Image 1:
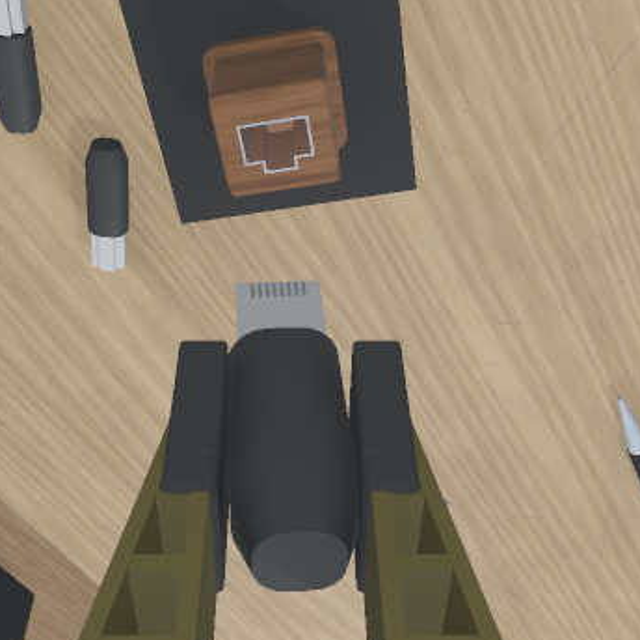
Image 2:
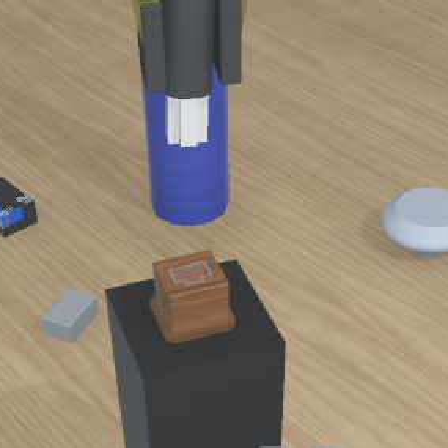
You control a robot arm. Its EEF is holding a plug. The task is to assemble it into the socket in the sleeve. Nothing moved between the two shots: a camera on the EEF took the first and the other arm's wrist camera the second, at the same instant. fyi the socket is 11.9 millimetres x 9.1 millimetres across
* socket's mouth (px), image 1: [275, 140]
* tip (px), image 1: [277, 300]
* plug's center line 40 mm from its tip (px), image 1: [295, 509]
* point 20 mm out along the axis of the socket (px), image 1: [274, 198]
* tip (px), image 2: [186, 138]
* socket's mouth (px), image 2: [190, 272]
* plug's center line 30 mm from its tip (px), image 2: [187, 36]
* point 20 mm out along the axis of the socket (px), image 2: [187, 221]
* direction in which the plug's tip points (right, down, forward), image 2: [-0.01, 0.71, 0.71]
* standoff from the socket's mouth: 48.6 mm
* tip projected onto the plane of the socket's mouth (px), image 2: [192, 271]
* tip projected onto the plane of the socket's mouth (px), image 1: [280, 138]
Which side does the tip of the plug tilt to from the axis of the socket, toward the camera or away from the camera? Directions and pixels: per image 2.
toward
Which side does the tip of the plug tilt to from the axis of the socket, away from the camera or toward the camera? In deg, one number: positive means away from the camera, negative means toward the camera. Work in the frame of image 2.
-2
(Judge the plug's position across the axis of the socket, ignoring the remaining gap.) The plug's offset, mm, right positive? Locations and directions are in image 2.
0.7 mm
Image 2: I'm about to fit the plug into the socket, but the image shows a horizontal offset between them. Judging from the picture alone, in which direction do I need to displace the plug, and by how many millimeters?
Left, 0.7 mm.
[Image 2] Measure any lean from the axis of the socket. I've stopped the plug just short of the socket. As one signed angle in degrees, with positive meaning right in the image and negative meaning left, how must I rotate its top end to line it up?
-3°
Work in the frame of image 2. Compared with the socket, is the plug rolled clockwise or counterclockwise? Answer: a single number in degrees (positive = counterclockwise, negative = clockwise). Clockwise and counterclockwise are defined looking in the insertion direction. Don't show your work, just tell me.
-10
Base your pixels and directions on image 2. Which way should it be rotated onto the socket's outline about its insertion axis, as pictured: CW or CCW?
CCW
